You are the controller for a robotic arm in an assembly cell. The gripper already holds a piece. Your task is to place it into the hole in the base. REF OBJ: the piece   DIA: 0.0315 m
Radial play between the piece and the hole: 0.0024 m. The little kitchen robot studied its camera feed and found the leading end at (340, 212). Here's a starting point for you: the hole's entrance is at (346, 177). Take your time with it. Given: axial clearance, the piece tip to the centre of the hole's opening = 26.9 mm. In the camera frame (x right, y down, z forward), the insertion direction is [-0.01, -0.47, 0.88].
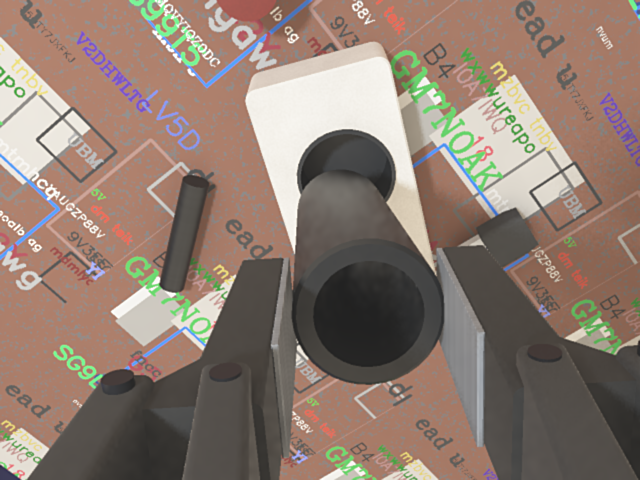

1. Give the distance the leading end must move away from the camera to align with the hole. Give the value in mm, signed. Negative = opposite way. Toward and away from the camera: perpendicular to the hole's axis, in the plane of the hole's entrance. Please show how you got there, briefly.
Leading end at (340, 212), hole at (346, 177)
Gap along the axis ≈ 26.9 mm
Pushed straight in, it lands at (337, 183)
Its miss has a component of 4.6 px further from the camera
Scale that way ≈ 2.33 px/mm
Offset = 4.6 / 2.33 = 2.0 mm
Answer: -2.0

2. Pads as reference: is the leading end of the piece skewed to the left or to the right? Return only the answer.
Left

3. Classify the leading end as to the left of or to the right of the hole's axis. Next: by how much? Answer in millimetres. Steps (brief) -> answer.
Leading end at (340, 212), hole at (346, 177)
Gap along the axis ≈ 26.9 mm
Pushed straight in, it lands at (337, 183)
Its miss has a component of 9.0 px to the left
Scale that way ≈ 2.52 px/mm
Offset = 9.0 / 2.52 = 3.6 mm
Answer: Left, 3.6 mm

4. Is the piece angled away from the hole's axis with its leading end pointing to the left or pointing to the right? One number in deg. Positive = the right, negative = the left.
-2

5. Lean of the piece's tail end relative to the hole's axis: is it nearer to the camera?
Yes

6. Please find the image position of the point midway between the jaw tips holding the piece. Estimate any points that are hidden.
(364, 297)

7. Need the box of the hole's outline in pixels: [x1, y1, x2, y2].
[300, 134, 391, 218]

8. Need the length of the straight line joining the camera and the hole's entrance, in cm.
27.4 cm

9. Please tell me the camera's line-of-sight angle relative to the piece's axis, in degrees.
11°

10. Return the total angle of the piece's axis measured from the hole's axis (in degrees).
15°
